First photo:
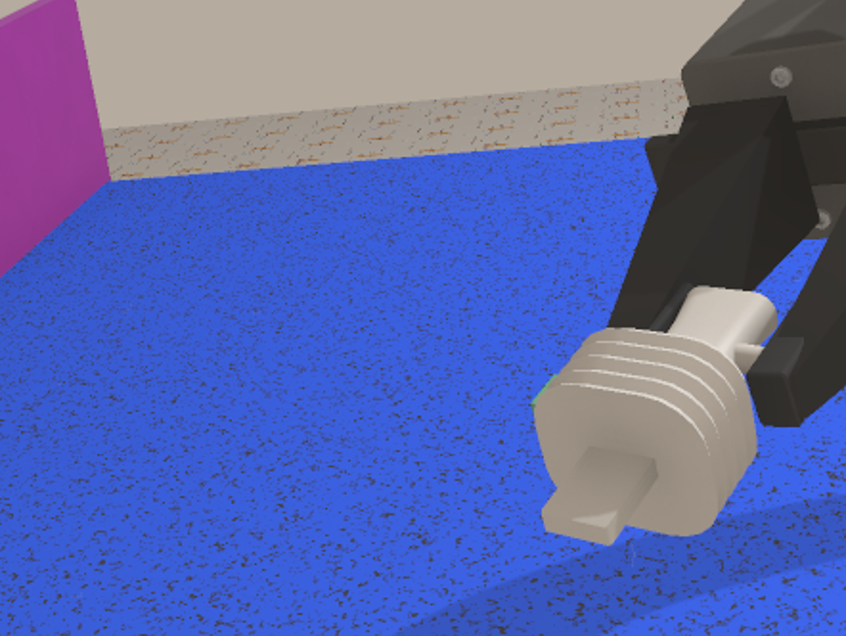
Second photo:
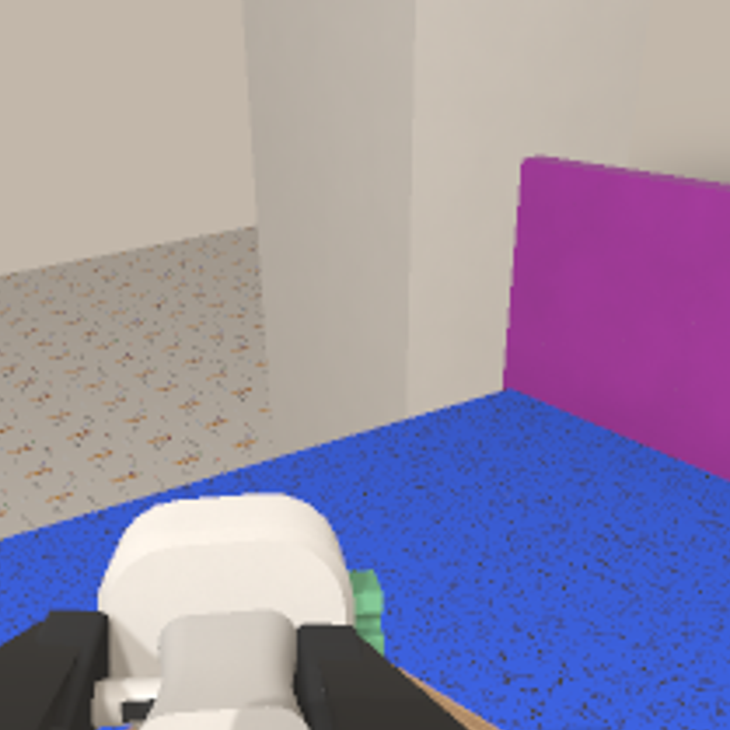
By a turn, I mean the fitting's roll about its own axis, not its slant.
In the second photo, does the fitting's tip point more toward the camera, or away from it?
away
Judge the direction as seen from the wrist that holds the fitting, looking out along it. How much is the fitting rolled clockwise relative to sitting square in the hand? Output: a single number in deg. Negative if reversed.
-8
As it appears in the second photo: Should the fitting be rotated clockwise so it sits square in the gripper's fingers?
yes
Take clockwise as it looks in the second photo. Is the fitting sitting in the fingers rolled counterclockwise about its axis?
yes
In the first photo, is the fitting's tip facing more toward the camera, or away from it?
toward
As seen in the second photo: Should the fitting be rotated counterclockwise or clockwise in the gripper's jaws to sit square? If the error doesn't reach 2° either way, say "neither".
clockwise
